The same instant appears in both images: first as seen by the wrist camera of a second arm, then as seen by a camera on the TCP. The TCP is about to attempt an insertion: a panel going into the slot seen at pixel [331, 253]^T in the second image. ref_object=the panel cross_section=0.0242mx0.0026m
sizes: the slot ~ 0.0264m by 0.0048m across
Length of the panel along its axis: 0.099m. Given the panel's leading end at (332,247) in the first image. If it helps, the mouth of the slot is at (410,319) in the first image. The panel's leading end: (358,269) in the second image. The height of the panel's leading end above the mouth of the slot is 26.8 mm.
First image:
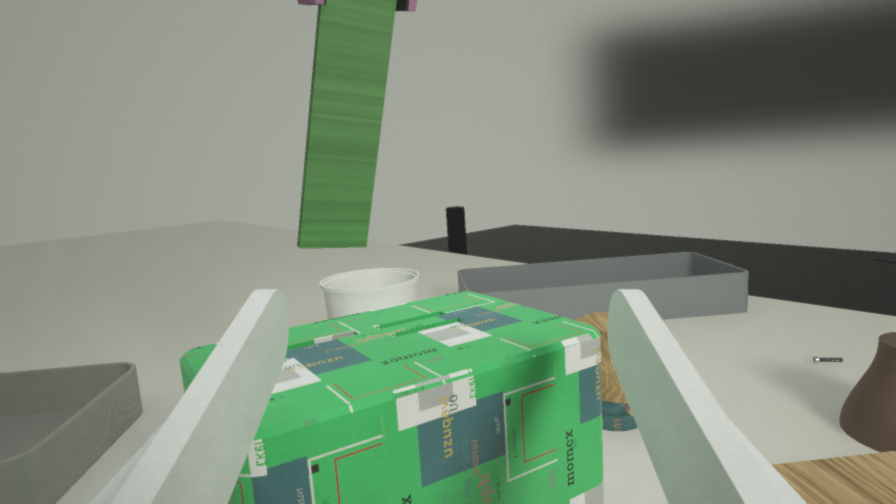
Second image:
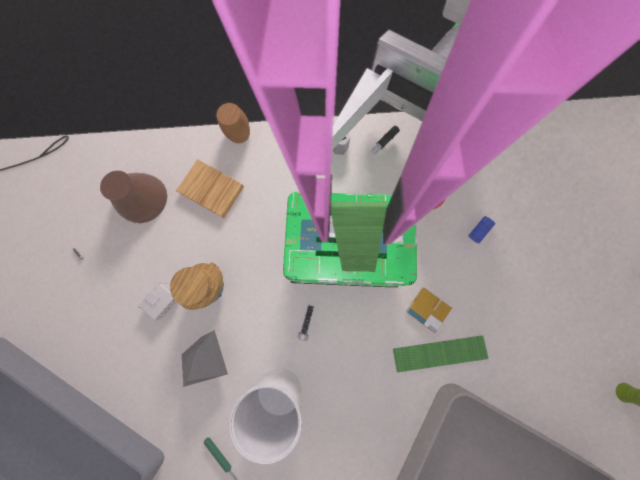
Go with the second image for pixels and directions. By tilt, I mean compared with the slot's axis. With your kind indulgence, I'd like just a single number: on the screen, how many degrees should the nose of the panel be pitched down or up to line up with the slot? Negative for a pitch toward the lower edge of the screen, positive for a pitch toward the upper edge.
+13°

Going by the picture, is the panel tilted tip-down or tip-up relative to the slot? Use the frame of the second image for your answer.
tip-down

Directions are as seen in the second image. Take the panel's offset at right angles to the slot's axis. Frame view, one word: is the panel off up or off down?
down
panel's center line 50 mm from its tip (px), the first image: (348,97)
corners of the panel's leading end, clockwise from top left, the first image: (296,246), (363,245), (366,247), (299,248)
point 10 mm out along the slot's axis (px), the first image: (408,291)
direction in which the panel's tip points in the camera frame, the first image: [-0.15, 0.95, 0.27]
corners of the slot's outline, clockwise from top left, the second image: (315,250), (347,251), (346,257), (315,256)
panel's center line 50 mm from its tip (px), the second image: (358,245)
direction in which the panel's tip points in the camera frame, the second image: [0.13, 0.38, 0.92]
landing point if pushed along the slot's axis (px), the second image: (354,272)
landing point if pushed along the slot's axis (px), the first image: (340,322)

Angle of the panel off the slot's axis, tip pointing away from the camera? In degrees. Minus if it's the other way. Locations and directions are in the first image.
+8

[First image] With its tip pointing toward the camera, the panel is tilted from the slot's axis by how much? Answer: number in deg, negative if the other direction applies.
-8
